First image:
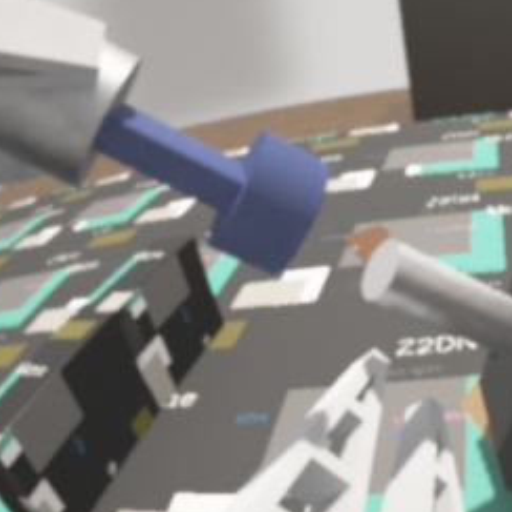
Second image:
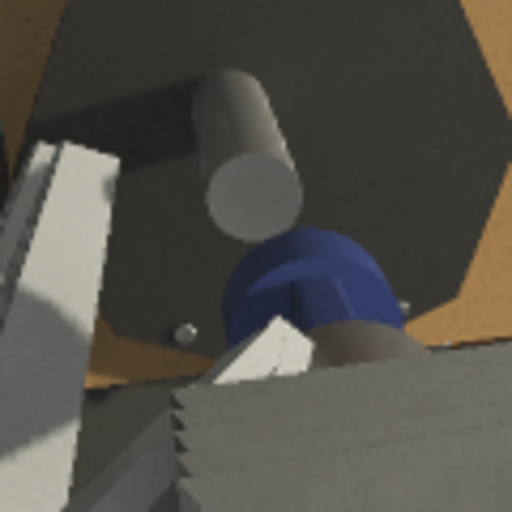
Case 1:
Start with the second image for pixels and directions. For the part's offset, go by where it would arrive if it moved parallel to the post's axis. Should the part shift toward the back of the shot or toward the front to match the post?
Toward the front

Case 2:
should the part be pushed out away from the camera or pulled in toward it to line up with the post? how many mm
pulled in toward the camera, 10 mm

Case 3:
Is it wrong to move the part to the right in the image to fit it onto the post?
Yes

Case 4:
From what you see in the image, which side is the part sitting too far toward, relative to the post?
The right

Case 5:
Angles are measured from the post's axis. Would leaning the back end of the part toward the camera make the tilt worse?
Yes

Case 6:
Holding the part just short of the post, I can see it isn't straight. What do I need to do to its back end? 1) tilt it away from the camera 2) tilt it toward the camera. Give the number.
1

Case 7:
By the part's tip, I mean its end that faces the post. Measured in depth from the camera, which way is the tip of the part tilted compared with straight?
Away from the camera
